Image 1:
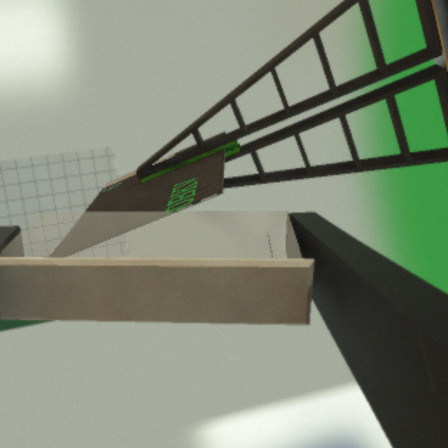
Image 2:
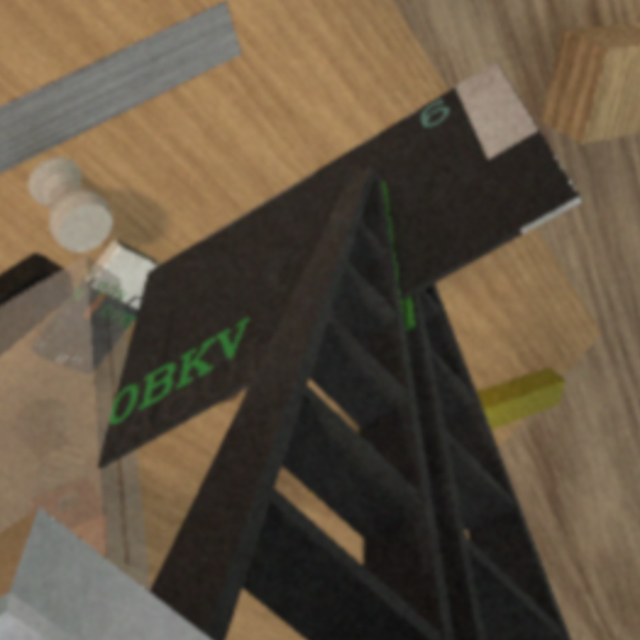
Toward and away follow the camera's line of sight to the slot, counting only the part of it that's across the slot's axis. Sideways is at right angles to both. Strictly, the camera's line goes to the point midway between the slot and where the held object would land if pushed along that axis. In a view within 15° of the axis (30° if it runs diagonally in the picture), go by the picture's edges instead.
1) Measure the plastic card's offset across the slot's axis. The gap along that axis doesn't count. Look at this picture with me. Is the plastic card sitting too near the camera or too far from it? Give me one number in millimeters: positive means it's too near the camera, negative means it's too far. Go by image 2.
-6.2 mm
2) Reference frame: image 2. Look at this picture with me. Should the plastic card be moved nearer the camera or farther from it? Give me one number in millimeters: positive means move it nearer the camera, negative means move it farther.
+6.2 mm
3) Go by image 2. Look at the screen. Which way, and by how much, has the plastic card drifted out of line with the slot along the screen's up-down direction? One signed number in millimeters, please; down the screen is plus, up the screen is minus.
-7.1 mm
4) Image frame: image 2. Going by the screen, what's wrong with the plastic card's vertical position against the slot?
It's high
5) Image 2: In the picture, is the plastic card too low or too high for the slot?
It's too high in the picture.
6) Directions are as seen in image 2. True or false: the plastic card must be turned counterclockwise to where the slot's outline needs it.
True
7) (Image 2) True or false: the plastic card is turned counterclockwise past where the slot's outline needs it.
False
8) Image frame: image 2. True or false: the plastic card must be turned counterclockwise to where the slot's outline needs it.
True
